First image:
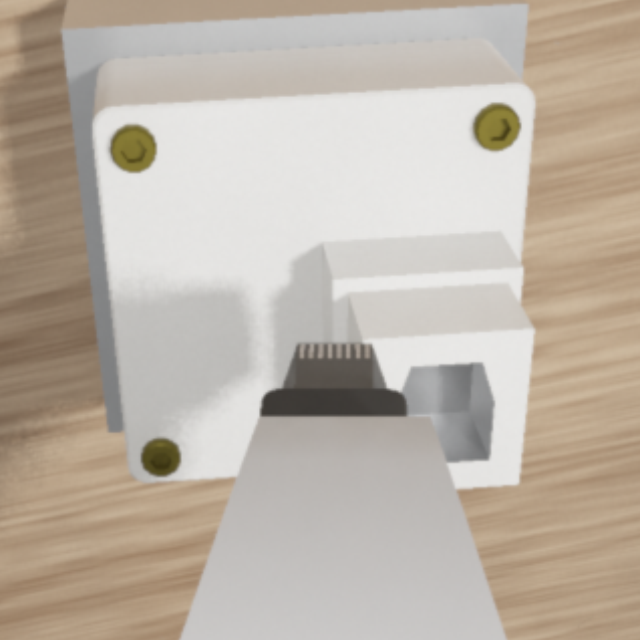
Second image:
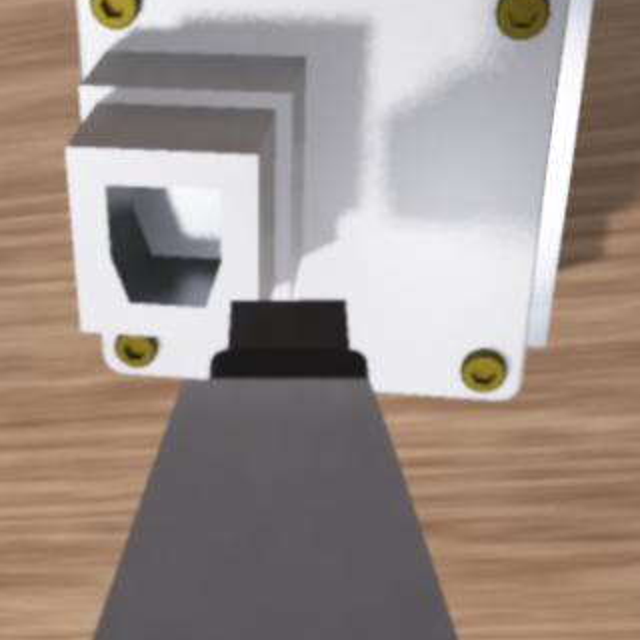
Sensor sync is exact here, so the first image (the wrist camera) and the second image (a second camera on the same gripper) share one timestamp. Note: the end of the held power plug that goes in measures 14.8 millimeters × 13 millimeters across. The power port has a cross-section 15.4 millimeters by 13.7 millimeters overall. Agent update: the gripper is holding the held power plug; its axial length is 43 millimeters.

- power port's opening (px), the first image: (444, 415)
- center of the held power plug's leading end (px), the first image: (334, 395)
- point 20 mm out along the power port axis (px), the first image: (475, 497)
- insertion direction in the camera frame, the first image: [-0.07, -0.57, 0.82]
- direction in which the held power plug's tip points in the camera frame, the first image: [0.07, -0.58, 0.81]
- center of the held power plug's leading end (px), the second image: (287, 355)
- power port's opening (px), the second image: (164, 248)
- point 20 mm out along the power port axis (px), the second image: (126, 329)
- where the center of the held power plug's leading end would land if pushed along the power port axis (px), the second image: (296, 321)
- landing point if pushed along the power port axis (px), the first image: (326, 364)
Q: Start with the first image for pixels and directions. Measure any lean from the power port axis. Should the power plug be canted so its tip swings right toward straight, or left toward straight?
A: Left
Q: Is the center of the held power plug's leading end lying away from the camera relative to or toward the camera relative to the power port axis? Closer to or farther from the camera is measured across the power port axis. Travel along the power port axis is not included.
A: toward
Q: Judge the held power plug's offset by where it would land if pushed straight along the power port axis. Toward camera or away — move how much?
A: 13 mm away from the camera.
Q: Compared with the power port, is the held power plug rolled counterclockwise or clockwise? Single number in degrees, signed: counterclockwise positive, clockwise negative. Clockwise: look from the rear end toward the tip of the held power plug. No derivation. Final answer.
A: 0
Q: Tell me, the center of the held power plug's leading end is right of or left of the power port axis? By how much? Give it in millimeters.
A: 13 mm left
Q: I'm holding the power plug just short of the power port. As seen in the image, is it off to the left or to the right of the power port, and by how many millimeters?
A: To the left, 13 mm
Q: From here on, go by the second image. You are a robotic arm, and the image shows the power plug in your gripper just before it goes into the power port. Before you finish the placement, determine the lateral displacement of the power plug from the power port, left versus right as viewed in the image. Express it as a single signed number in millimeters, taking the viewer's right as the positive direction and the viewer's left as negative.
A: +18 mm
